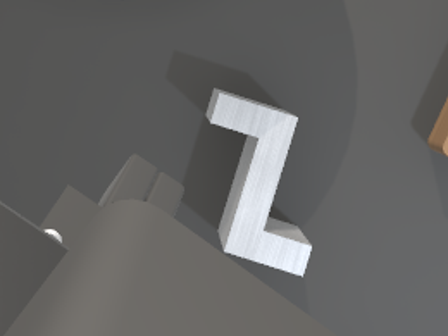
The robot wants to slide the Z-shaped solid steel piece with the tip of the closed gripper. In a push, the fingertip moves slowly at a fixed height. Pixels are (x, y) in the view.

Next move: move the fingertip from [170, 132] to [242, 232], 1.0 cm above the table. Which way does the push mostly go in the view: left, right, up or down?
down

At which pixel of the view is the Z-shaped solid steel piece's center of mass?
[256, 177]

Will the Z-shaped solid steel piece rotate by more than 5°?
Yes.
